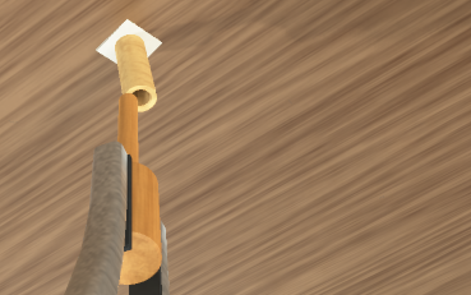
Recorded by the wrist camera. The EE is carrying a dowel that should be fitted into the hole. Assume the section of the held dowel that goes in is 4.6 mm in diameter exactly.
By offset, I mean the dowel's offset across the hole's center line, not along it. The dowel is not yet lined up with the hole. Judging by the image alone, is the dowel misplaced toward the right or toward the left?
Toward the left
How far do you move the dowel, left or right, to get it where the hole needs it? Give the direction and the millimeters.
3.0 mm right
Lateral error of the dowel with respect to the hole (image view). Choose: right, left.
Left
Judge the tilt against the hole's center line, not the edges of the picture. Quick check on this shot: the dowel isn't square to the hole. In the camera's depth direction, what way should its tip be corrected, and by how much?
Toward the camera, 7°
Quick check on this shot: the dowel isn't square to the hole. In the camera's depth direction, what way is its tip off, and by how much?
Away from the camera, 7°
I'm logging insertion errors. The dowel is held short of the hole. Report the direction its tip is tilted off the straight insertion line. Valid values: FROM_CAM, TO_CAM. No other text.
FROM_CAM
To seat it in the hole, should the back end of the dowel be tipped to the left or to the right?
right
